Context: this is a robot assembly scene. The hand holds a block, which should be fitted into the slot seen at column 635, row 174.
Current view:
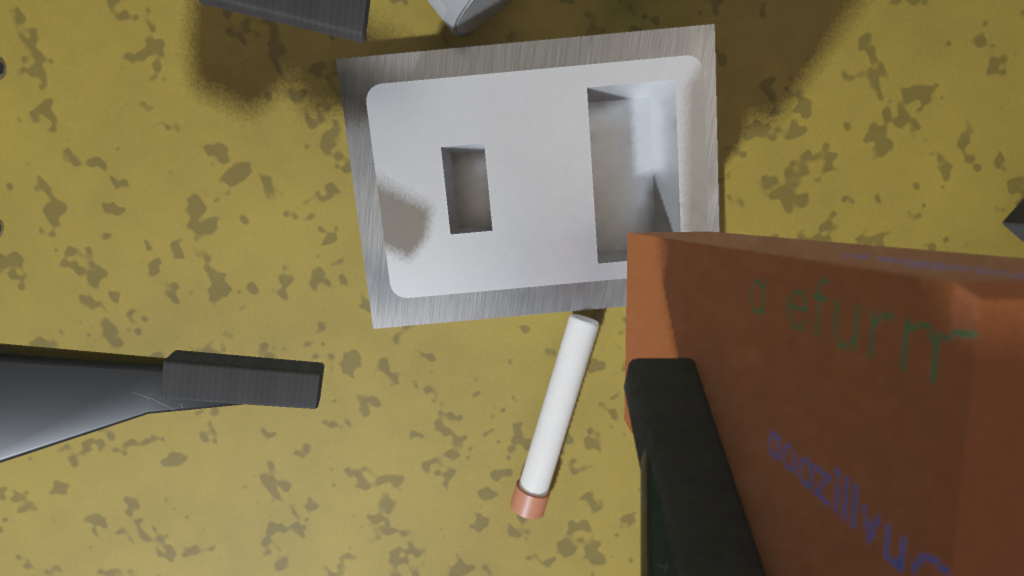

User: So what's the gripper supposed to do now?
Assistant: Swing the block's rear end 2 degrees toward the bottom of the picture, pivoting on its tip. Roll it 5 degrees anticlockwise, as seen from its rear end. Move the block 35 mm toward the top of the picture. Then slide it straight in.

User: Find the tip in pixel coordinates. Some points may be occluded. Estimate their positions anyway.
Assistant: (665, 326)

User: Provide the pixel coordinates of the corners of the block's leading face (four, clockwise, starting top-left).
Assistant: (630, 236), (704, 235), (698, 413), (627, 414)

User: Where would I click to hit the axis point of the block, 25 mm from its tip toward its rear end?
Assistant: (705, 355)

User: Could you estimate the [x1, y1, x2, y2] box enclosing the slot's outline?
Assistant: [586, 79, 681, 263]

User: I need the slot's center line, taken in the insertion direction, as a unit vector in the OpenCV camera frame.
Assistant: [-0.01, -0.17, 0.98]

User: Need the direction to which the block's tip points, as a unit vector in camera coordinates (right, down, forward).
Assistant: [-0.01, -0.14, 0.99]

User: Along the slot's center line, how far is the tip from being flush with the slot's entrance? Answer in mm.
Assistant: Hard to tell from nearly end-on: about 35 to 52 mm. A side view would settle it.

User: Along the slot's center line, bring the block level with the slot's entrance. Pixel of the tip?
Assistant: (629, 296)
